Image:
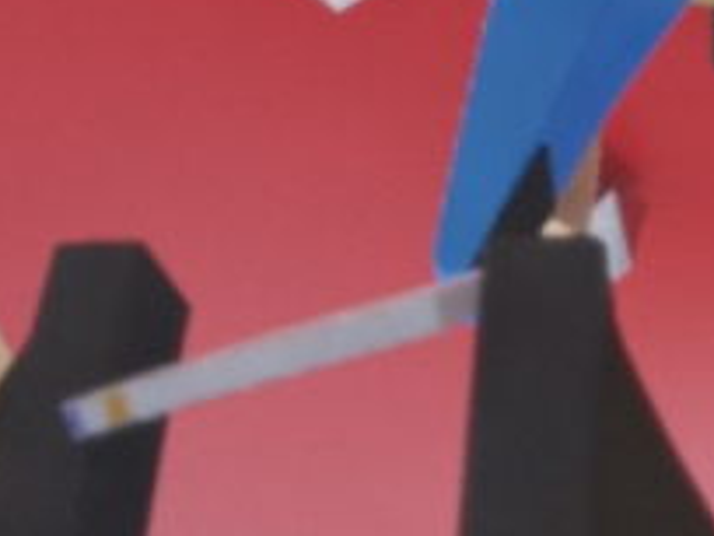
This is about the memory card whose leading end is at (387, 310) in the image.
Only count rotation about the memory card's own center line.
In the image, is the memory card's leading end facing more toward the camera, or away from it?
away

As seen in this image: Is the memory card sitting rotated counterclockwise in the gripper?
yes

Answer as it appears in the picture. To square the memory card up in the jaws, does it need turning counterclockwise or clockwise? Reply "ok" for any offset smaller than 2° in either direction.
clockwise
